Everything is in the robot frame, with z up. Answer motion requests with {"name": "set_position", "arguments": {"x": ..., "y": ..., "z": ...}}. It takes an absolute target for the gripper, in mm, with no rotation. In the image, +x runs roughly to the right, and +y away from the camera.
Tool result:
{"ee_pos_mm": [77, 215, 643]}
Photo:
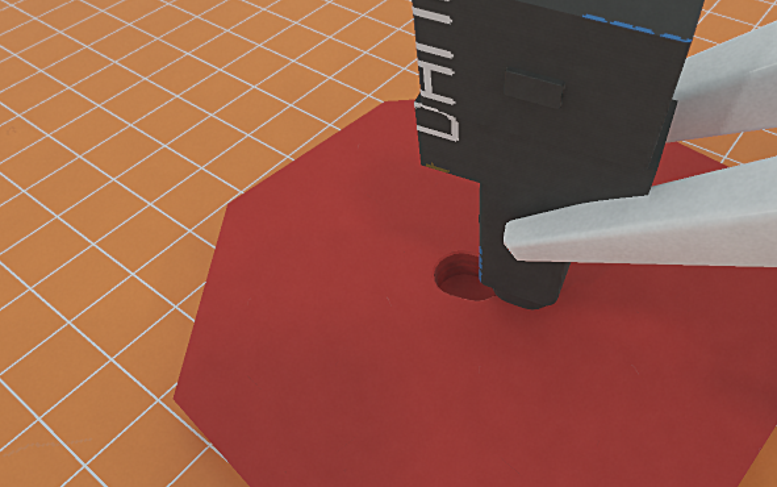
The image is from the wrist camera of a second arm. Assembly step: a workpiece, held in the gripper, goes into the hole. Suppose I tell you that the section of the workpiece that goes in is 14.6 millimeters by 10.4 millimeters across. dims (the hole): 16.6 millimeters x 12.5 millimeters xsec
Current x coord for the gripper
77 mm
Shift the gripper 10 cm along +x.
{"name": "set_position", "arguments": {"x": 177, "y": 215, "z": 643}}
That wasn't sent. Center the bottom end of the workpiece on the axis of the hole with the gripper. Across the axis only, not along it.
{"name": "set_position", "arguments": {"x": 65, "y": 220, "z": 643}}
